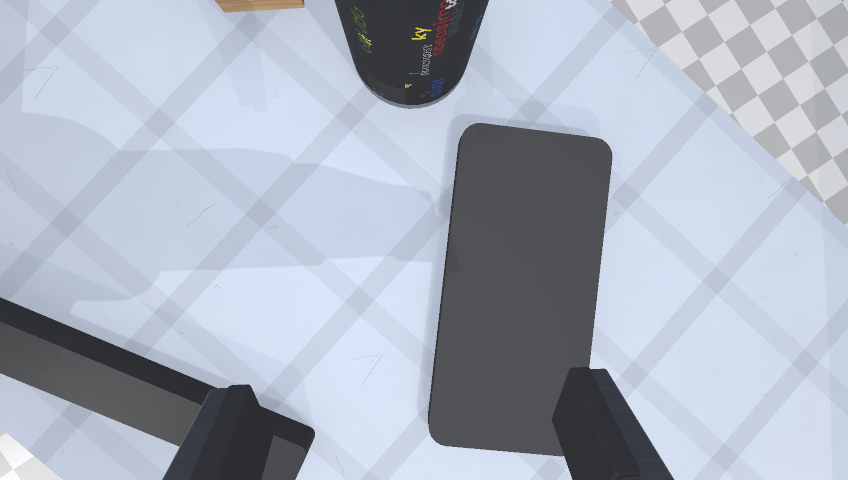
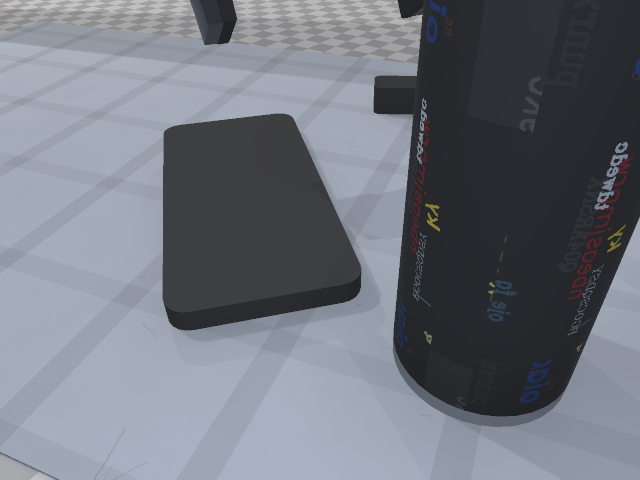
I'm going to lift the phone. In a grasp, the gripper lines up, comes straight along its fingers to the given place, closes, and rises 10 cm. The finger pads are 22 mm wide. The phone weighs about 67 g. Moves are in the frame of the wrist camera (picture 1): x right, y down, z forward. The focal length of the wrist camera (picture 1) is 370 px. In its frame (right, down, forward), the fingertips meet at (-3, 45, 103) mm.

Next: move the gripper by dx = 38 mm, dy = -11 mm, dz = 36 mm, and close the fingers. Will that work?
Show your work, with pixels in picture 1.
Open fingertips: (409, 336) and (625, 326)
Their height above the table: 33 mm
Way in: clear.
Between the pads: nothing. They close 22 mm short of it.
Answer: No
